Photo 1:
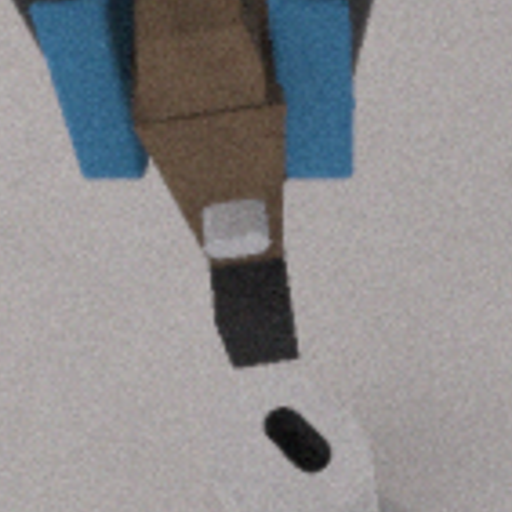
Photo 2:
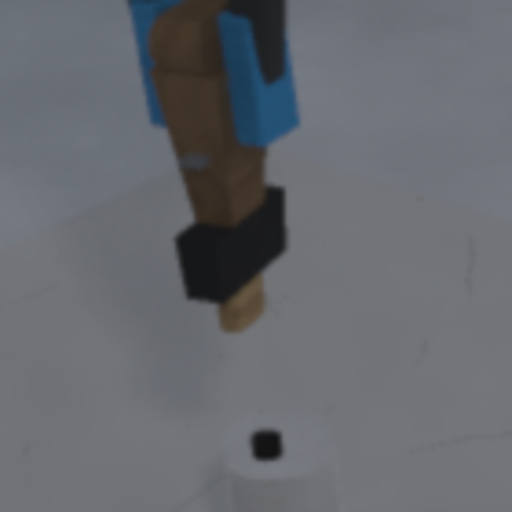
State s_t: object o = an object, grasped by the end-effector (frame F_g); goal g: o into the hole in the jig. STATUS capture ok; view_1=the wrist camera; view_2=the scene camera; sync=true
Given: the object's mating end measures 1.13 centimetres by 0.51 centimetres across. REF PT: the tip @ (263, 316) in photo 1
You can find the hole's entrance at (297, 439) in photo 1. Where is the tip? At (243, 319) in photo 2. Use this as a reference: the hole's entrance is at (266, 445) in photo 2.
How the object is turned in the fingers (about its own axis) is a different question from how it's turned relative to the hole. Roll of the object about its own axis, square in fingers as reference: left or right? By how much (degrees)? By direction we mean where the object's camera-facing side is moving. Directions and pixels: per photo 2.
9° right
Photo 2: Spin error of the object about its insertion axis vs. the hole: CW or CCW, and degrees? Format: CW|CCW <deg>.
CW 34
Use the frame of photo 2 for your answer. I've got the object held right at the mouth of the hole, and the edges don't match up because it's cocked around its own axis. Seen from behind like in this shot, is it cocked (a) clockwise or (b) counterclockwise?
a
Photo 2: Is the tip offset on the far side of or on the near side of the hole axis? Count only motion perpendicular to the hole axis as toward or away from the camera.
Near side
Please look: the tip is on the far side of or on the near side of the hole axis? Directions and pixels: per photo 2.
Near side
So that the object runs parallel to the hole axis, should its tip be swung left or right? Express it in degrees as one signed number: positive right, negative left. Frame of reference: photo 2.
-1
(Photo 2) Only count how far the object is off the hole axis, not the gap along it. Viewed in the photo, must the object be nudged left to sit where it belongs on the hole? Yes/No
No
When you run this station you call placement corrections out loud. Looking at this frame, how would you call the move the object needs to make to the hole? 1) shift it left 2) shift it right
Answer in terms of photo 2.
2
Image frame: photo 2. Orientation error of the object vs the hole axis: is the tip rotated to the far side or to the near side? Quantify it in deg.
0°
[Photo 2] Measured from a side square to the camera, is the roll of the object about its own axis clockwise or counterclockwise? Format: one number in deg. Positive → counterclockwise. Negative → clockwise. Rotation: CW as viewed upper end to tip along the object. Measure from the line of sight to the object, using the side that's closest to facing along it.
-33
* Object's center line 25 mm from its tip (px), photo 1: (237, 199)
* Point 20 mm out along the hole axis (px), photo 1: (281, 378)
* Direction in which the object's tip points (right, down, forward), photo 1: [0.03, 0.56, 0.83]
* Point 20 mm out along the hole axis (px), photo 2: (256, 350)
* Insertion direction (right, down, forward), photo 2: [0.03, 0.88, 0.47]
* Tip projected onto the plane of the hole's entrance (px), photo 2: (258, 457)
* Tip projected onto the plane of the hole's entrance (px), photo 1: (288, 412)
